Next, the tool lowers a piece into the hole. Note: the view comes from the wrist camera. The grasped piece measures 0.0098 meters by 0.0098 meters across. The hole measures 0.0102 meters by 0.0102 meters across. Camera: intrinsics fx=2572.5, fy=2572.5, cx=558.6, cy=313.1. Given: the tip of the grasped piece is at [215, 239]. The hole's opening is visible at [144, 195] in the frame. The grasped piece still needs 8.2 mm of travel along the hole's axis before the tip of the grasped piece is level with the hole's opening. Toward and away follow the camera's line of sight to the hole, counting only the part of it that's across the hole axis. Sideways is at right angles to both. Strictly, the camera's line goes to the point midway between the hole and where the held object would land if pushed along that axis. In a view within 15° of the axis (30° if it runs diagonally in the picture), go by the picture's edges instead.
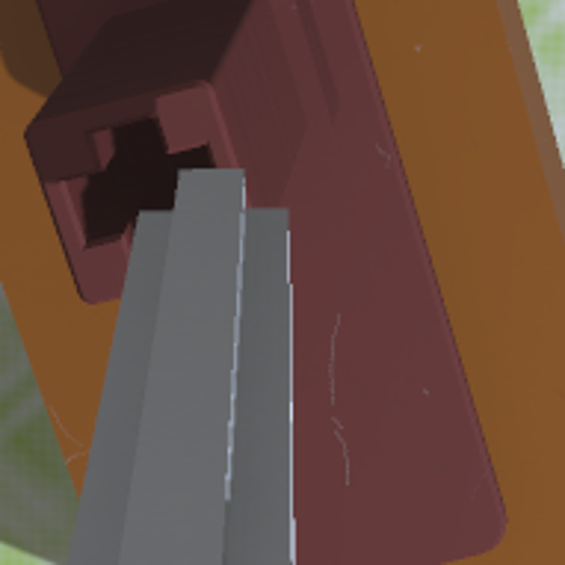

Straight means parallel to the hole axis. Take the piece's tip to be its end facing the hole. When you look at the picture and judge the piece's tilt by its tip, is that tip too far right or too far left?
The tip is too far left.
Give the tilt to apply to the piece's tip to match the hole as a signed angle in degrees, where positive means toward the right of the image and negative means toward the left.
+4°
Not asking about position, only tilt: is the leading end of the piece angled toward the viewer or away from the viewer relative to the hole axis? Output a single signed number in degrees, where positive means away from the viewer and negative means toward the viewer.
5
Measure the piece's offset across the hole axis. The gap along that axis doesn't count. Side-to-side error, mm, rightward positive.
6 mm
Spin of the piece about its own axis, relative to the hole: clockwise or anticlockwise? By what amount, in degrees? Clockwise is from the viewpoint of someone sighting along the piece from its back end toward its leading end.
clockwise, 15°
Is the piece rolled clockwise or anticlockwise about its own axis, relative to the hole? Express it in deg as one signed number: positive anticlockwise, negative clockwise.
-15
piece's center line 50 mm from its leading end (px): [189, 518]
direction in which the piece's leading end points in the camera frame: [-0.10, -0.29, 0.95]
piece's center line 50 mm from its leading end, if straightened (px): [83, 559]
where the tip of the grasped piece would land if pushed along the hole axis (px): [230, 203]
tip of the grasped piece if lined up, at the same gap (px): [125, 231]
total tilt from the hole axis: 6°
